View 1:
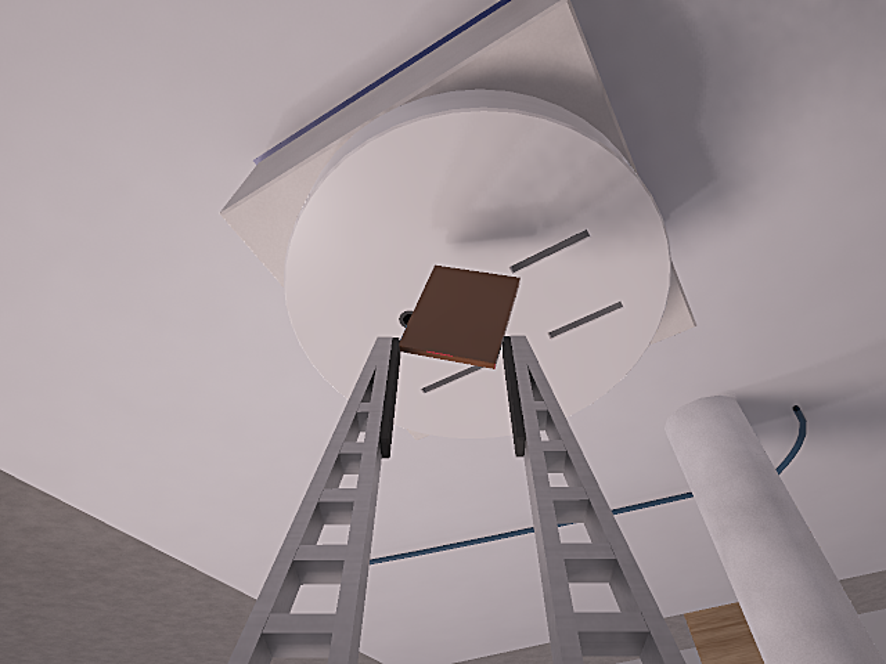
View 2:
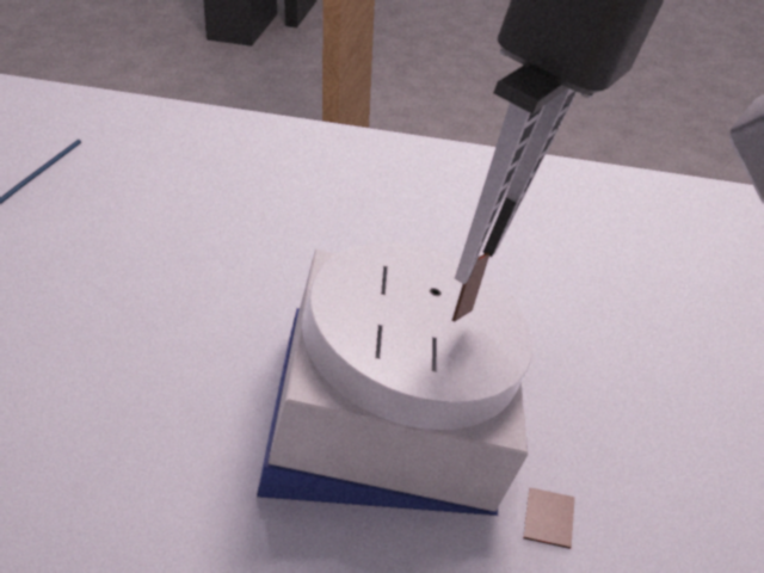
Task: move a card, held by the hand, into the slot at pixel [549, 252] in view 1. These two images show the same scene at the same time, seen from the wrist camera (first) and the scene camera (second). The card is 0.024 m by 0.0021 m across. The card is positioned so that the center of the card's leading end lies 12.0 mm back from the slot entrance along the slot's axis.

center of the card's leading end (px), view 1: x=477, y=273
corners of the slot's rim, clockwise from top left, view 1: x=510, y=267, x=587, y=229, x=590, y=236, x=513, y=273
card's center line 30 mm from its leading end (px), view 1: x=447, y=351
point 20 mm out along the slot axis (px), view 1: x=560, y=287
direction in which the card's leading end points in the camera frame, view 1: [0.27, -0.69, 0.67]
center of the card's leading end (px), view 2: x=462, y=315
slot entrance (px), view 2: x=434, y=354
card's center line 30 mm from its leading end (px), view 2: x=479, y=260
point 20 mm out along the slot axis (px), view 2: x=446, y=324
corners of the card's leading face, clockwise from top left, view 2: x=451, y=320, x=468, y=309, x=472, y=311, x=454, y=322
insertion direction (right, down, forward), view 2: [-0.25, 0.74, 0.63]
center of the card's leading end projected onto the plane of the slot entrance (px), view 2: x=454, y=333
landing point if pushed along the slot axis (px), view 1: x=475, y=253
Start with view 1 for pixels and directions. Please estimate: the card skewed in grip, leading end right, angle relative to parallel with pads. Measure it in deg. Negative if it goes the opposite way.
16
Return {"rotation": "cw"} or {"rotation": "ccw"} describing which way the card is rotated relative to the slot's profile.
{"rotation": "cw"}
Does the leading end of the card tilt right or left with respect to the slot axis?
right
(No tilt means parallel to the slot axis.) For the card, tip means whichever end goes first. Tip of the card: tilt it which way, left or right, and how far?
18° to the left
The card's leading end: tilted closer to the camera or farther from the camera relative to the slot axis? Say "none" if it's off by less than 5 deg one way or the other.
closer
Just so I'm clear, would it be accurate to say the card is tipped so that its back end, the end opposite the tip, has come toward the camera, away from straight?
No
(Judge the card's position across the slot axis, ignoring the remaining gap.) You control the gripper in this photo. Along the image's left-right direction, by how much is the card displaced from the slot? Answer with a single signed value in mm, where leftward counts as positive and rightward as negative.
+21 mm
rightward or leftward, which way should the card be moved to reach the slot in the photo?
rightward
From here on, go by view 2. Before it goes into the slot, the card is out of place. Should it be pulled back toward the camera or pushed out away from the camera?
Pulled back
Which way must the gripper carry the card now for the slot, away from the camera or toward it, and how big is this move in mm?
Toward the camera, 21 mm.
